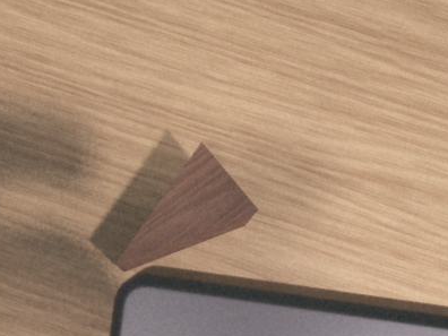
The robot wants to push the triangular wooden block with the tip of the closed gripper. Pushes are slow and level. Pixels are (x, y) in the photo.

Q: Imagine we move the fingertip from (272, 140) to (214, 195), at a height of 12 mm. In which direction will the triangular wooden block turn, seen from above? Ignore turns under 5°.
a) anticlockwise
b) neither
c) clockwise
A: b
